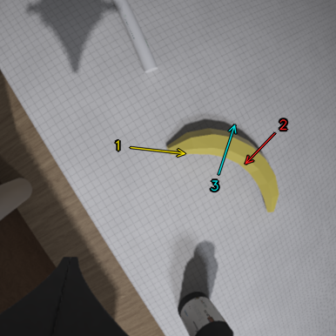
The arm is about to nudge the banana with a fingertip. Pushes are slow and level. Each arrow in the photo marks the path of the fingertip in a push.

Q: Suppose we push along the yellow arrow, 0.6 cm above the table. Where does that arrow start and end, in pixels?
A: From [130, 147] to [184, 153]

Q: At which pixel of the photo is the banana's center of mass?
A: [239, 159]

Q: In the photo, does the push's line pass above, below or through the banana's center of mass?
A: Through it

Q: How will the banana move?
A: It slides along with almost no turn.
